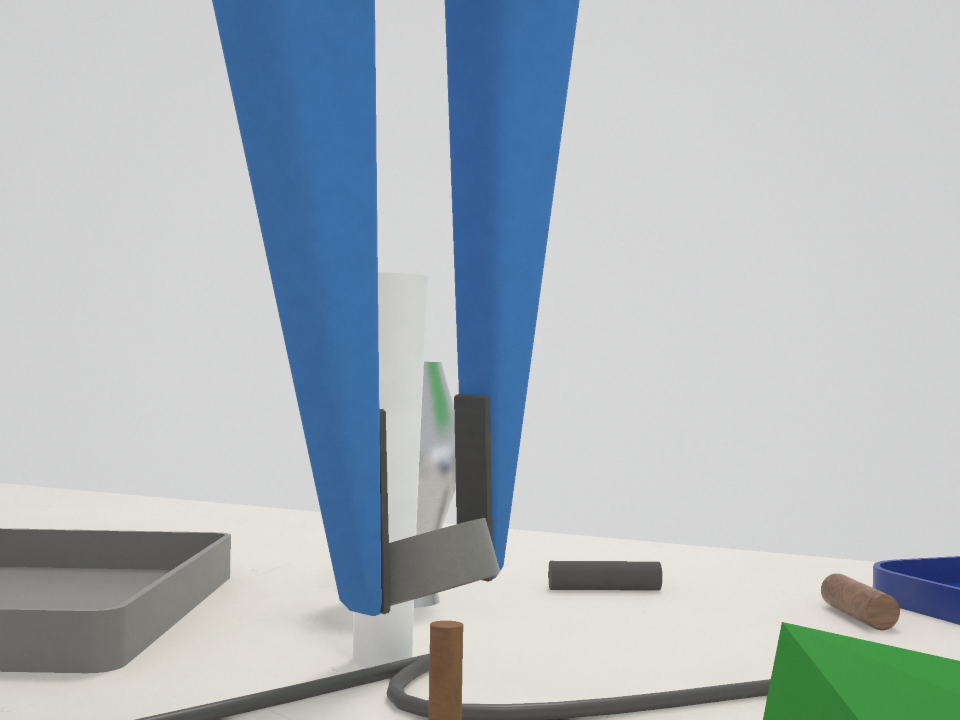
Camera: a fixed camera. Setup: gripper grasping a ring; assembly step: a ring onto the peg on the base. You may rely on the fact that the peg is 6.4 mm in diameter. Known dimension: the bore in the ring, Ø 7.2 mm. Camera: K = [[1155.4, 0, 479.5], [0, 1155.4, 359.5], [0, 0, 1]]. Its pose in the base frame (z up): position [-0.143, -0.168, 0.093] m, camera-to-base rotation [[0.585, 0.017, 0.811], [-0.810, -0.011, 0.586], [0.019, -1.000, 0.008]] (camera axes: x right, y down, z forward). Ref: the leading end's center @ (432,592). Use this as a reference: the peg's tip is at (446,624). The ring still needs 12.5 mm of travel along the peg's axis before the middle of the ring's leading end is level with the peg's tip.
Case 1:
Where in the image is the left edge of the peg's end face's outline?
(430,623)

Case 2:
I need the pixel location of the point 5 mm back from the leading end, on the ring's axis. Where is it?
(424,562)

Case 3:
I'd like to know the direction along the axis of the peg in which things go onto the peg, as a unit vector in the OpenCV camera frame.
[-0.02, 1.00, -0.01]

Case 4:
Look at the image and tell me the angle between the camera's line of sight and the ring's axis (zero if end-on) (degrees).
88.8

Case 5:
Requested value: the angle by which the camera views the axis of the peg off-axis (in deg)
77.5

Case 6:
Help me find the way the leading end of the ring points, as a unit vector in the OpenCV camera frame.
[0.27, 0.95, -0.16]

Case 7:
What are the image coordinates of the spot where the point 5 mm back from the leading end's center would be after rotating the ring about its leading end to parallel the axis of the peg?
(432,561)

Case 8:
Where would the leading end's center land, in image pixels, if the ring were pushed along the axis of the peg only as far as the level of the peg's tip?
(430,670)

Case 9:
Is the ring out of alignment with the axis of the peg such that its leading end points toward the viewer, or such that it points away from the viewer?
toward

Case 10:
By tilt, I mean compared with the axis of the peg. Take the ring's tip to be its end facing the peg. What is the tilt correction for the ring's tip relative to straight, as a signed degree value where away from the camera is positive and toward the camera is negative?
+9.6°

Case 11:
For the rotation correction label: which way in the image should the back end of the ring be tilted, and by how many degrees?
Right, 16.4°

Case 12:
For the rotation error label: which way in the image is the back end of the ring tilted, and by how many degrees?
Left, 16.4°

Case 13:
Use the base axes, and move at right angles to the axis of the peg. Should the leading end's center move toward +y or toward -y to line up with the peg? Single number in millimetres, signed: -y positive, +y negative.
-18.5

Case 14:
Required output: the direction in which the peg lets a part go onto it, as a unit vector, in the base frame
[0.00, 0.00, -1.00]

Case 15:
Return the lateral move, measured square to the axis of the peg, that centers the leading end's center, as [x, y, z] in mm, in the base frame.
[28.4, 18.5, 0.0]

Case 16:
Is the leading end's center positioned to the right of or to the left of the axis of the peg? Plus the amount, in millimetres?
2.7 mm left

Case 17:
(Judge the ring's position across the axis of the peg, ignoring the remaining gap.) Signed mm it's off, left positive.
2.7 mm

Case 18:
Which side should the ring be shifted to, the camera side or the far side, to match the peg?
The far side, 33.8 mm.

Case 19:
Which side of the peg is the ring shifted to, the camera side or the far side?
The camera side, 33.8 mm.

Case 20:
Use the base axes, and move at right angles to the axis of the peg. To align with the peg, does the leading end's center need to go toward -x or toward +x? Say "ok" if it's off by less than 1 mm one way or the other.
+x

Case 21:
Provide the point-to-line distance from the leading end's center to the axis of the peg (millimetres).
33.9
